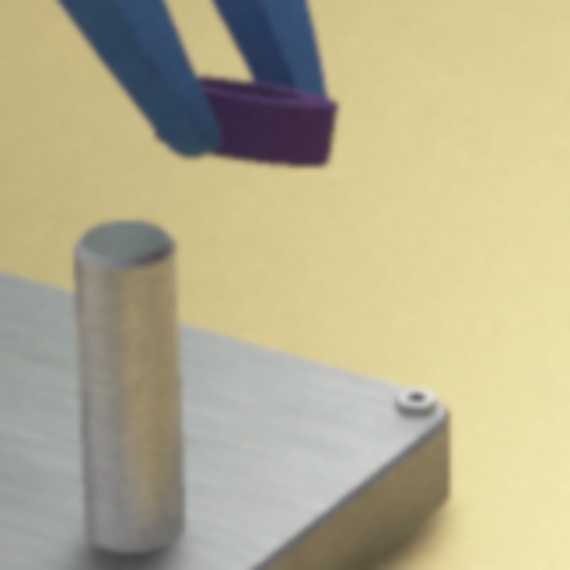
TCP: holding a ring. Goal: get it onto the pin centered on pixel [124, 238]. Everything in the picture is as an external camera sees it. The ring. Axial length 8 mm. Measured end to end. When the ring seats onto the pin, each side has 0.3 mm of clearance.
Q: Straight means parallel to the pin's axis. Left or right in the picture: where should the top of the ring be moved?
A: Left
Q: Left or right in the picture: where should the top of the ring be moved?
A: Left
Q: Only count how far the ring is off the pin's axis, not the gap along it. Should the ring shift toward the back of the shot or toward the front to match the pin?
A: Toward the back
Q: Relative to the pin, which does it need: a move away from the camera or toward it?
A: away
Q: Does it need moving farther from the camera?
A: Yes.
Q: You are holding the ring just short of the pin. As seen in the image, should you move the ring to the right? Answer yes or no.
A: No
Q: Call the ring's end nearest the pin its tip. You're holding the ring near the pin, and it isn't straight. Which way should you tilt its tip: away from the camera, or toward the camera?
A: away
